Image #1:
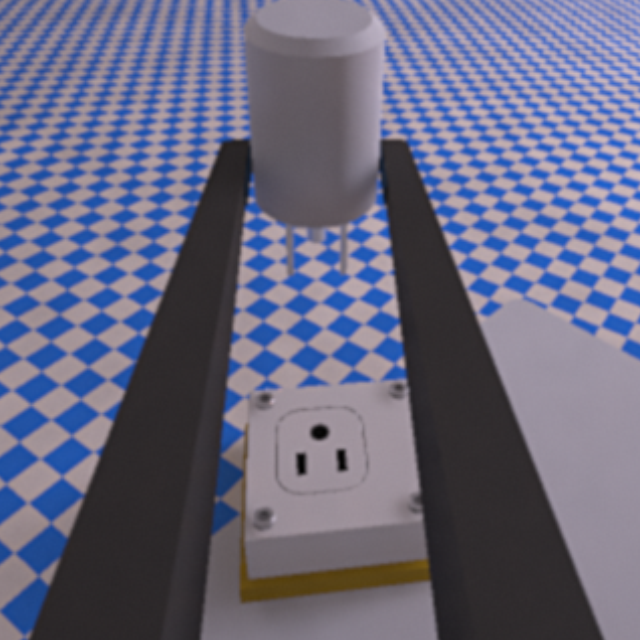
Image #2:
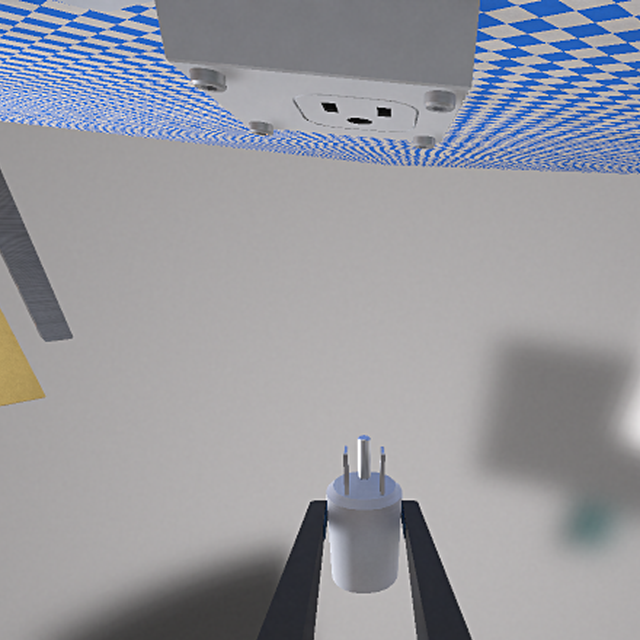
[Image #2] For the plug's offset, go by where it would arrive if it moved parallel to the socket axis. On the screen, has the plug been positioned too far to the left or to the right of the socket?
It has been positioned too far to the right.
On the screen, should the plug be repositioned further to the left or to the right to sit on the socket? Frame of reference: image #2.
It should be repositioned further to the left.
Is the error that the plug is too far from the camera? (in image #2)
No
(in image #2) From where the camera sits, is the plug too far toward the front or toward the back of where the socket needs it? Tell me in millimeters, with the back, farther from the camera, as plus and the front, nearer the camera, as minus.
-3.7 mm
